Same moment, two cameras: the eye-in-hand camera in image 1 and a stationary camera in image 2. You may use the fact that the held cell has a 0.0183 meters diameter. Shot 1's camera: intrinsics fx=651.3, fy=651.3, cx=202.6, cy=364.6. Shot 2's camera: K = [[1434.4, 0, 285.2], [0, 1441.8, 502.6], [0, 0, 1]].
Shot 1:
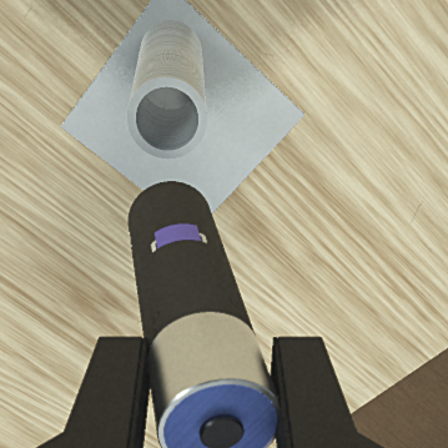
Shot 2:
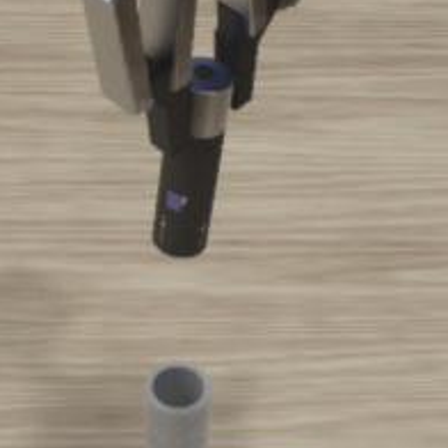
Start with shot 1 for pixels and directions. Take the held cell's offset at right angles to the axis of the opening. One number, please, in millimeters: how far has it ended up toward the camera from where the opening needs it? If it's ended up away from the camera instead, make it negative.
+3.5 mm
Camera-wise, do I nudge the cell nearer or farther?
farther
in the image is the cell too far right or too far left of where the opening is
too far right
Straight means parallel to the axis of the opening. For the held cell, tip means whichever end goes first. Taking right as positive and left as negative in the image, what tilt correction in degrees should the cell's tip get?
7°
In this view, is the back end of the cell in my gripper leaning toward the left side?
No
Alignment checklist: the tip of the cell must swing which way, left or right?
right
